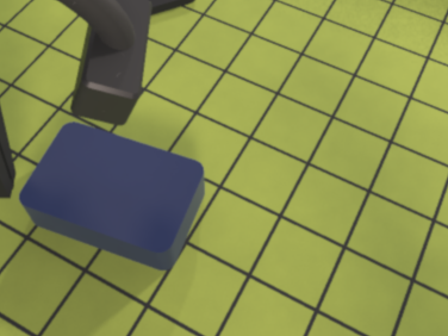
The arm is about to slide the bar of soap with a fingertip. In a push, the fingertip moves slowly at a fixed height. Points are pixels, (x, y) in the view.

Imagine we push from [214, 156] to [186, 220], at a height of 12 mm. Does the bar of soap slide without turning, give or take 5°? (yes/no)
no
